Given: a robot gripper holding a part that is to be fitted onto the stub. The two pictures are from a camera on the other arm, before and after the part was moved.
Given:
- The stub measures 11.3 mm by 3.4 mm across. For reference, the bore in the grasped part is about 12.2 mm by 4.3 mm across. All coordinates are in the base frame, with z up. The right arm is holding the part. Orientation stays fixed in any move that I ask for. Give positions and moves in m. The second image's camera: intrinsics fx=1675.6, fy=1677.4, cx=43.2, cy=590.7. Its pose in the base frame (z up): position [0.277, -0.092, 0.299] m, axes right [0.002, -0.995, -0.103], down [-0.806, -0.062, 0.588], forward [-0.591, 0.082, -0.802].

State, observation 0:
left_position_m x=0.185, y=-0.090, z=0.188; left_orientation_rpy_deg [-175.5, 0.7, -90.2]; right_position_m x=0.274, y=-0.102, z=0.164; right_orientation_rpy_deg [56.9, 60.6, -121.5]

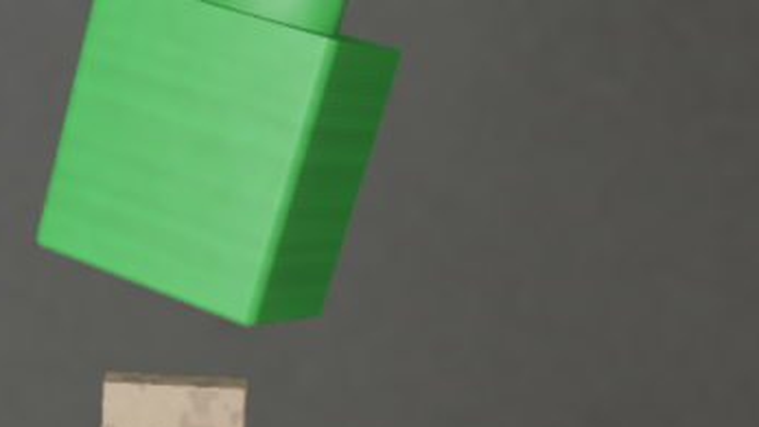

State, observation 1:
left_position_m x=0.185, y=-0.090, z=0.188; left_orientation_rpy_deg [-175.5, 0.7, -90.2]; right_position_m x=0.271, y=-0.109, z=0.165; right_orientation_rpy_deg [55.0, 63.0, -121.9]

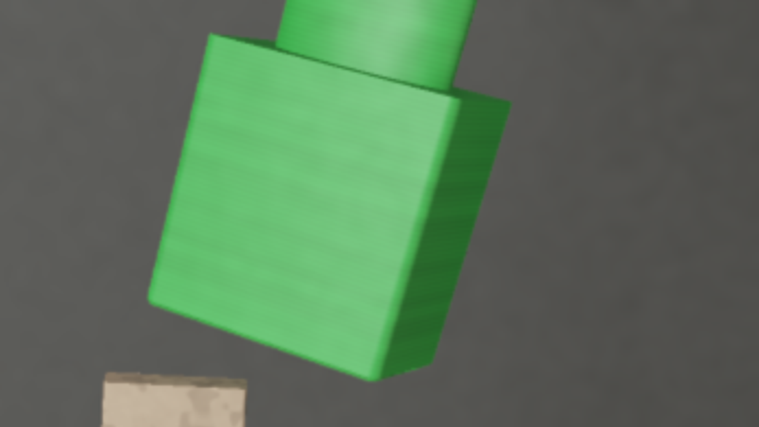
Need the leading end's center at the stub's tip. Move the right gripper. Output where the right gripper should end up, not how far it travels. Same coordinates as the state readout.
x=0.267, y=-0.100, z=0.166
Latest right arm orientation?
[55.0, 63.0, -121.9]
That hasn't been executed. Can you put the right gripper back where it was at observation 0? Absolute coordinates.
x=0.274, y=-0.102, z=0.164
